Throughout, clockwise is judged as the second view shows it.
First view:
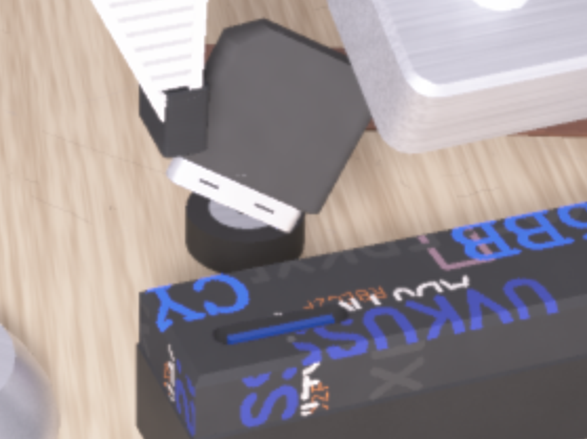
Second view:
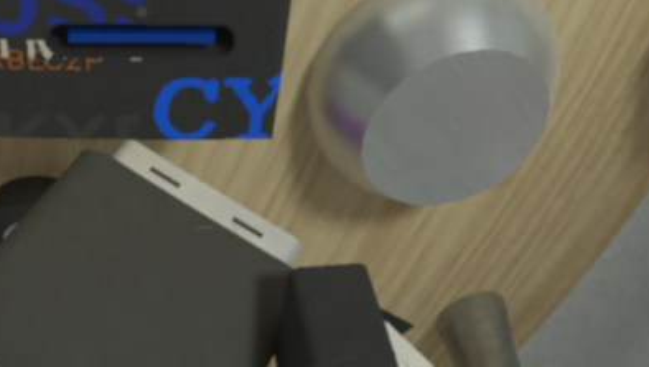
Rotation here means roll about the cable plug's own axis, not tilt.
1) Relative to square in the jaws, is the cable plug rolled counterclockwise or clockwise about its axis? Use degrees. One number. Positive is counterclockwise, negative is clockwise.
-15

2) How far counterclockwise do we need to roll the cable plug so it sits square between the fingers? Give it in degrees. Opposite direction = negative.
15
